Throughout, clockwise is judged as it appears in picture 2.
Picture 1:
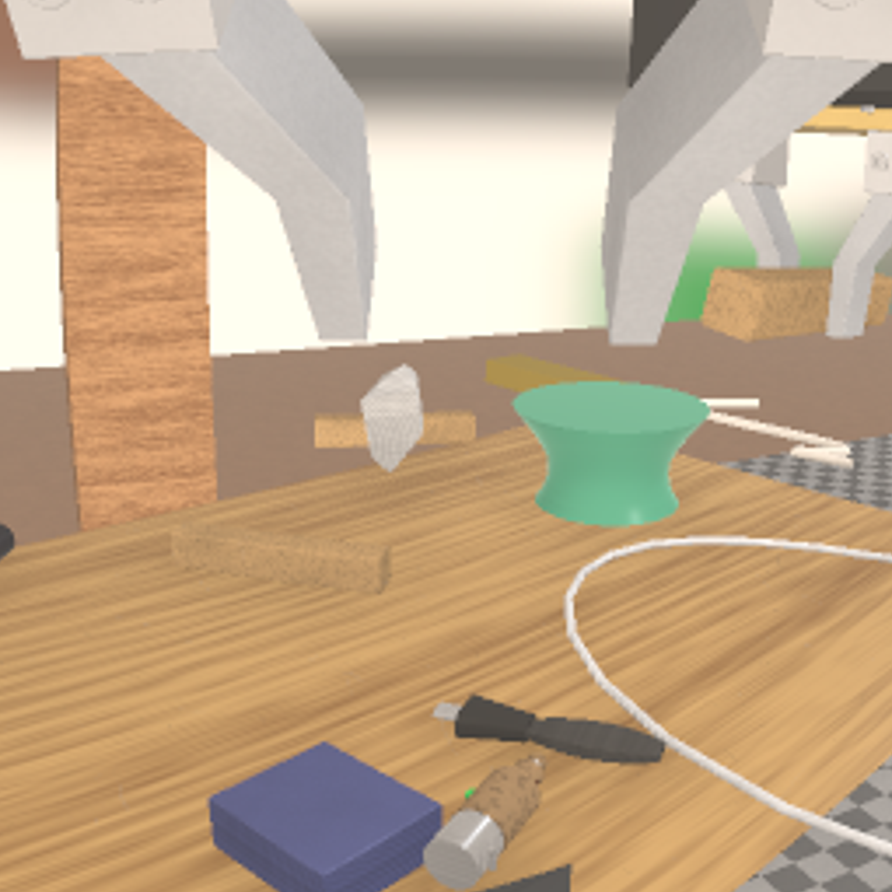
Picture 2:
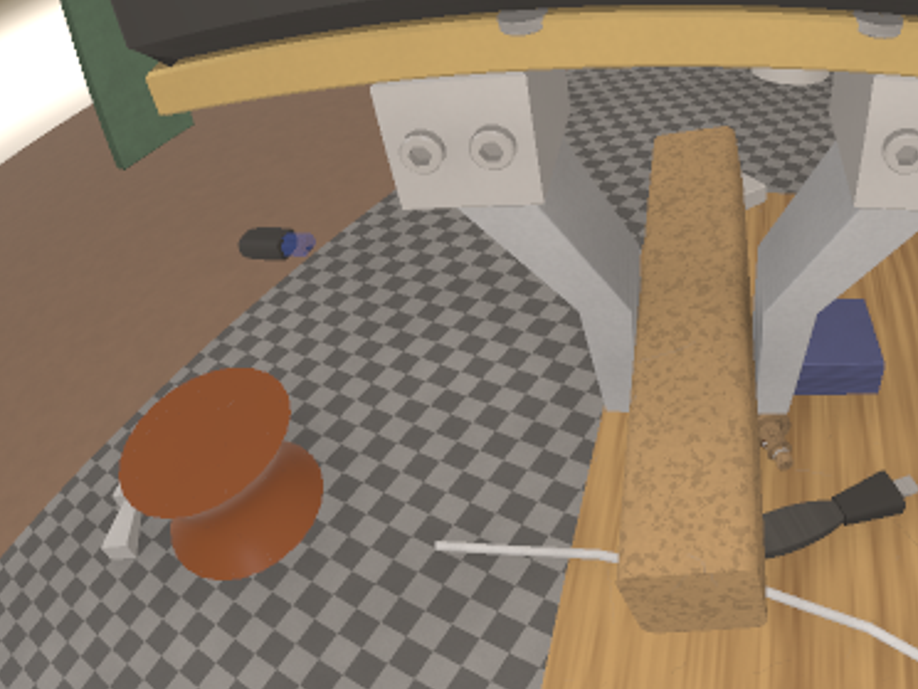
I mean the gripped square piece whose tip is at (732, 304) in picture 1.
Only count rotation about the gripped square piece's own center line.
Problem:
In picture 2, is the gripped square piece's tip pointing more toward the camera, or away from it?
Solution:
away
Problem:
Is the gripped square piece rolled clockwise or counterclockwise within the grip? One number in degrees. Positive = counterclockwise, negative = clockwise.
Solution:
10
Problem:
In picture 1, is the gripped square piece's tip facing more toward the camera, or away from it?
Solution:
toward
